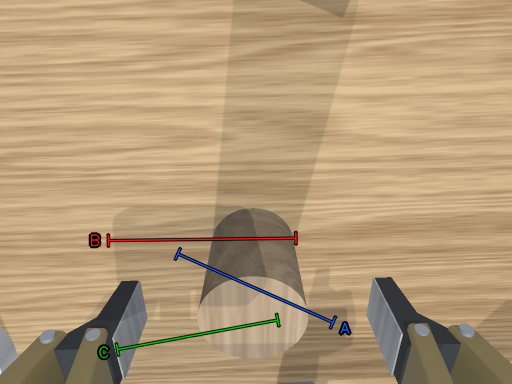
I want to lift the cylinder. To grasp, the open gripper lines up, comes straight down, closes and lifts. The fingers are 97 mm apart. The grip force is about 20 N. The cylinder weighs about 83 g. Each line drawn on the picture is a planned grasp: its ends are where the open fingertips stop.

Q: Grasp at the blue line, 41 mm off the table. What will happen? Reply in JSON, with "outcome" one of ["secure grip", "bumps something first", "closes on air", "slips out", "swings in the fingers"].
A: {"outcome": "secure grip"}
